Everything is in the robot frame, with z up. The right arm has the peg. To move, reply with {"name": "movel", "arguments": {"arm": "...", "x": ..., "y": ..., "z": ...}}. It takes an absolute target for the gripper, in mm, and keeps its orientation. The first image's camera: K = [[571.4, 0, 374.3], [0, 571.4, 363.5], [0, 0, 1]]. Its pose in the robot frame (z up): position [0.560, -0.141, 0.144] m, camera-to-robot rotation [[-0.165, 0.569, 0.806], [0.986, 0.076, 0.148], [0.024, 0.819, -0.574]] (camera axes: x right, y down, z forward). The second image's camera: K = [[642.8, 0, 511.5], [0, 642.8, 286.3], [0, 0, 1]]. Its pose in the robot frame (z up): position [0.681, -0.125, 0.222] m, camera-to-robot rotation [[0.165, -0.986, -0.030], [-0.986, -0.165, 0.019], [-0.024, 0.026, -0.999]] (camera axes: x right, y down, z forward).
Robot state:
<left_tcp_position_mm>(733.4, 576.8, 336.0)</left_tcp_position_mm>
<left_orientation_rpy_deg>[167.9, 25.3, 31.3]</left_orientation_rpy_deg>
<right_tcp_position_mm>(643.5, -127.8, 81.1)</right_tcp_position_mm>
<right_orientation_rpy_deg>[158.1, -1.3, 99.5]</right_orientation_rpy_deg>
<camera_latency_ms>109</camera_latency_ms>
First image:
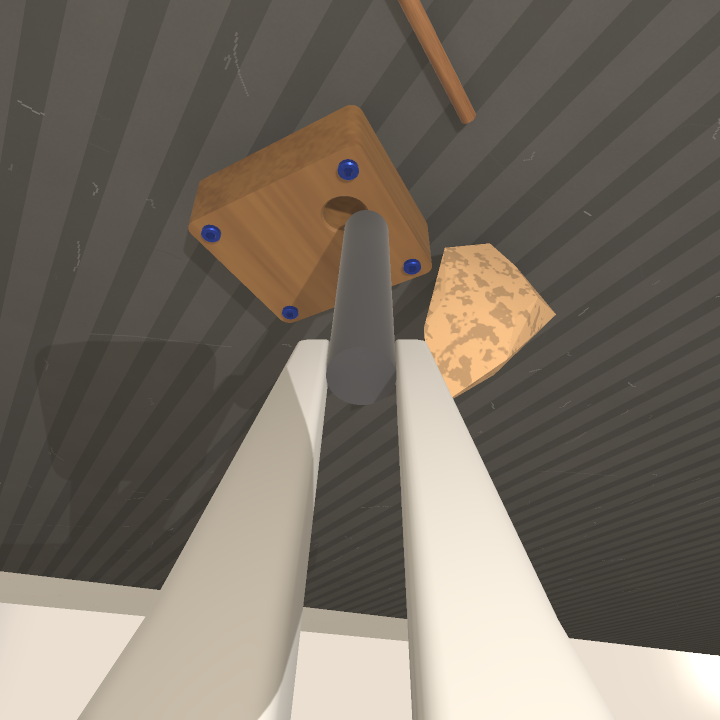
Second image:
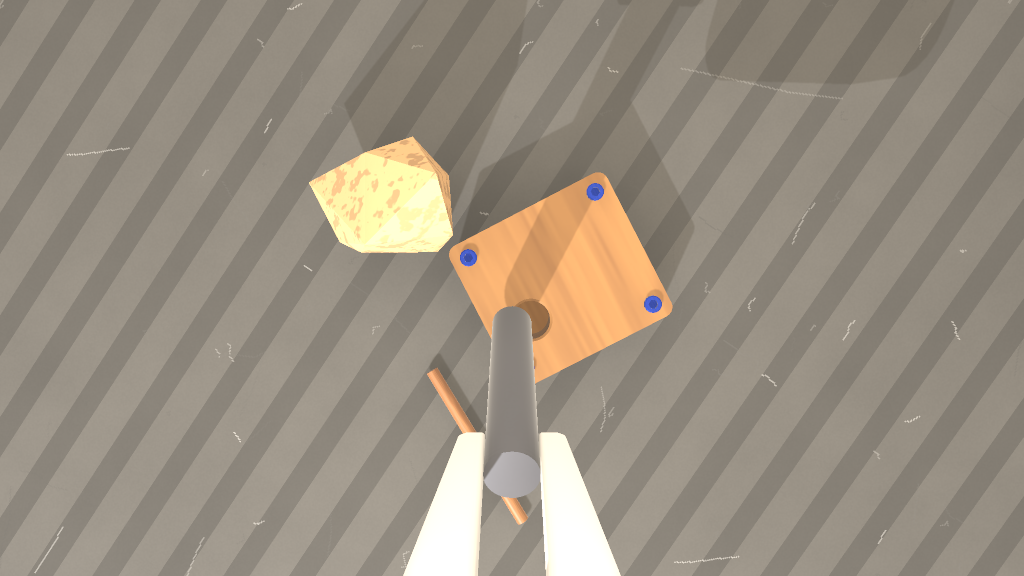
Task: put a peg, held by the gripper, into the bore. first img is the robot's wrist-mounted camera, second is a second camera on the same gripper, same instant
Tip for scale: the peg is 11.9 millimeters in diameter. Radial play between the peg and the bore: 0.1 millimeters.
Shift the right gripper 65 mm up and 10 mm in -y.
{"name": "movel", "arguments": {"arm": "right", "x": 643.5, "y": -137.8, "z": 146.1}}
